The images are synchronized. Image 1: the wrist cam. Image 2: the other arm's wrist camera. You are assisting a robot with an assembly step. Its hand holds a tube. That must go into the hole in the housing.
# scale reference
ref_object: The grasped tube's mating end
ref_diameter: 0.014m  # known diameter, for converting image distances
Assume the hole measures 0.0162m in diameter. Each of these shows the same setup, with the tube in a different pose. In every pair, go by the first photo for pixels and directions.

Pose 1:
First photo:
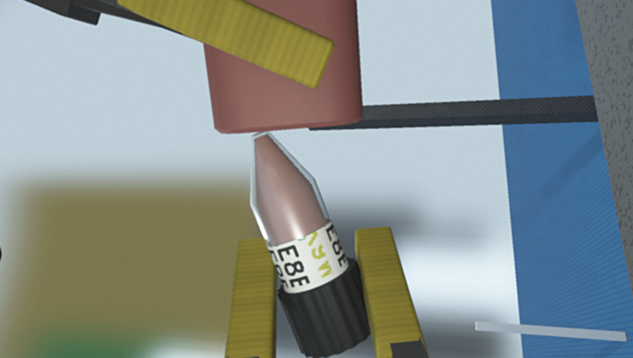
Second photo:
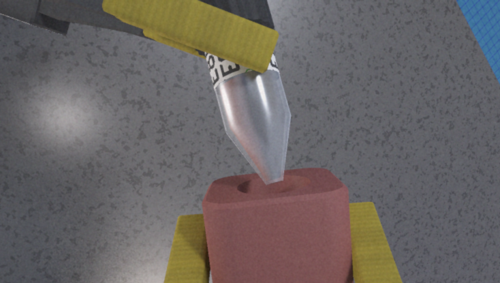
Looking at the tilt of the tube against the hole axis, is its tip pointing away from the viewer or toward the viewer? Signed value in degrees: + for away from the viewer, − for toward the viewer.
11
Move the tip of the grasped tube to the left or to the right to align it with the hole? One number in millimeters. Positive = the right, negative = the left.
5.5
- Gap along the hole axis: 1.5 mm

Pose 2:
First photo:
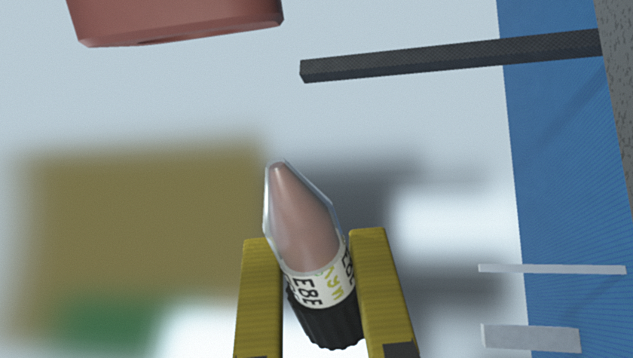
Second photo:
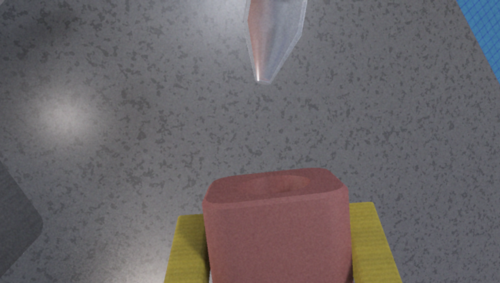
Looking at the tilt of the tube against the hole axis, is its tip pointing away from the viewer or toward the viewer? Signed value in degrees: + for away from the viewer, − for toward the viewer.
-14
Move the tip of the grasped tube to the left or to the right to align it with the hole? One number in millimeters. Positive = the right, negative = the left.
-9.1
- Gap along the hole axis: 22.1 mm
